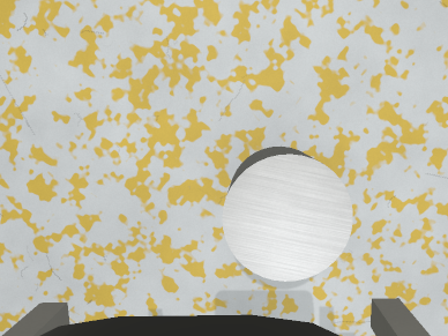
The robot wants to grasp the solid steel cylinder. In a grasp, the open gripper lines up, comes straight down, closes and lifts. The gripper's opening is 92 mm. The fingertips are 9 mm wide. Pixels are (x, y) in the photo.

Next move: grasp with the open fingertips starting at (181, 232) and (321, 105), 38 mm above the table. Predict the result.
It slips out as the fingers close.
